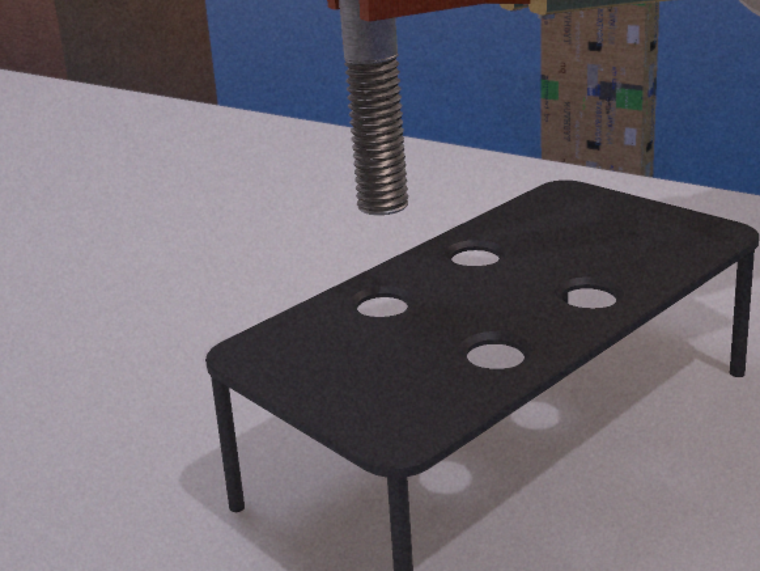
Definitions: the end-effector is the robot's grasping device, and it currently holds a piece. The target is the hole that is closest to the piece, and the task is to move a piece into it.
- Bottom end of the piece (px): [383, 206]
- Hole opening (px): [382, 301]
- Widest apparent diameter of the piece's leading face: 48 px
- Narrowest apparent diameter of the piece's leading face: 17 px
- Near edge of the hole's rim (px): [382, 313]
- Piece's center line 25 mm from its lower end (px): [376, 127]
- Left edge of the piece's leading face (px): [359, 208]
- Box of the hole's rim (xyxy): [356, 289, 407, 313]
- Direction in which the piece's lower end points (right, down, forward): [0.11, 0.94, 0.33]
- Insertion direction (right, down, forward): [0.10, 0.93, 0.36]
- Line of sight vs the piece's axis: 69 deg
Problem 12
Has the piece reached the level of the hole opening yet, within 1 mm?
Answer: No
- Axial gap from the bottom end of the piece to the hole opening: 32 mm
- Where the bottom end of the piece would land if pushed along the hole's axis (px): [389, 299]
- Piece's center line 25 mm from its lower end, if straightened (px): [378, 128]
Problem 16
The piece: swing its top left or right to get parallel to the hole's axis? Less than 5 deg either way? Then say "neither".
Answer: neither
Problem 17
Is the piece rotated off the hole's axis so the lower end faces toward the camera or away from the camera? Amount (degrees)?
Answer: 2 deg toward
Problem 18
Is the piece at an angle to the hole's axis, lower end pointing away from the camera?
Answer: No
